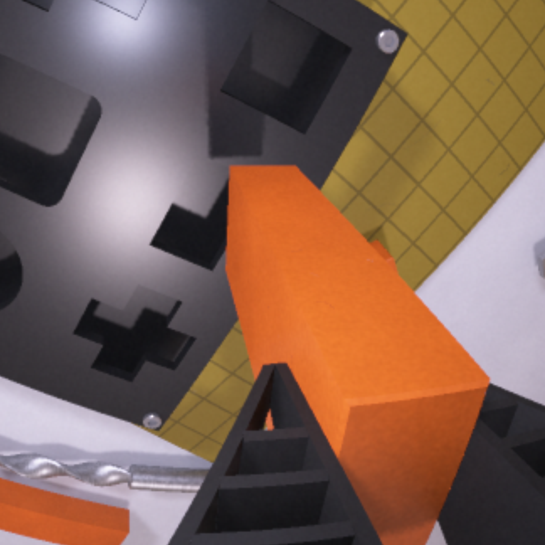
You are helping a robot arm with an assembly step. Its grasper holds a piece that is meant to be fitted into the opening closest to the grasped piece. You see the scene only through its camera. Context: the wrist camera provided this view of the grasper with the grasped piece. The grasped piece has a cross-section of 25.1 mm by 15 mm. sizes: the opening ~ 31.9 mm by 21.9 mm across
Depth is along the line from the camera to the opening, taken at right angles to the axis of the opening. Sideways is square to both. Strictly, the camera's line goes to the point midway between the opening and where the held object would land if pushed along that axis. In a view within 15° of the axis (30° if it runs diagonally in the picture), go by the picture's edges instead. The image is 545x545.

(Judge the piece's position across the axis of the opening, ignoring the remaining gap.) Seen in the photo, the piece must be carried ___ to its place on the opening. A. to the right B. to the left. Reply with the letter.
B
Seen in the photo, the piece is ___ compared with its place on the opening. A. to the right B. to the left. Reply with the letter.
A
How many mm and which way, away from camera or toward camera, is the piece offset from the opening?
10.7 mm toward the camera.
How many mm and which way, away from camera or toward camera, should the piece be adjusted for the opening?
10.7 mm away from the camera.
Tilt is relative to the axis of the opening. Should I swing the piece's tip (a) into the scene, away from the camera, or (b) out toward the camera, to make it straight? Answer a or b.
b
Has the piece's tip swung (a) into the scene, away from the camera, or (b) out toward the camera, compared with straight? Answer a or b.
a
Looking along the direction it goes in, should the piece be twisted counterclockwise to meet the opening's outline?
No.
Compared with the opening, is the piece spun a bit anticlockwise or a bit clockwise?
anticlockwise
